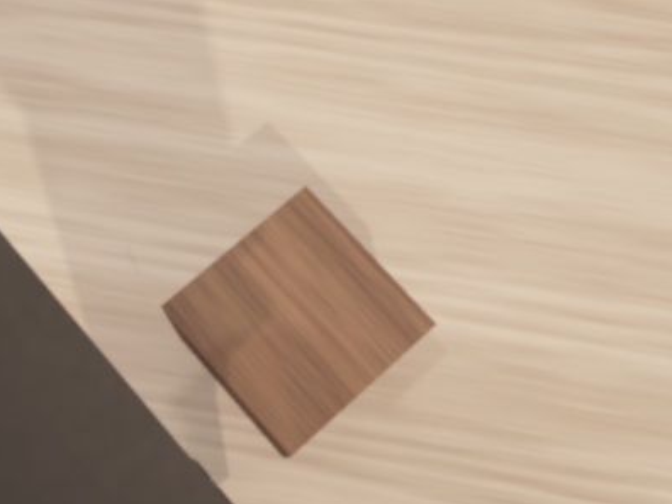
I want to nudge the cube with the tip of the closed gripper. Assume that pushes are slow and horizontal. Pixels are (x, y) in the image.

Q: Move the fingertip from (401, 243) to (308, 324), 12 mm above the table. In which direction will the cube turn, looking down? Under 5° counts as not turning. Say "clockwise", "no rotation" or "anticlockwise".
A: no rotation
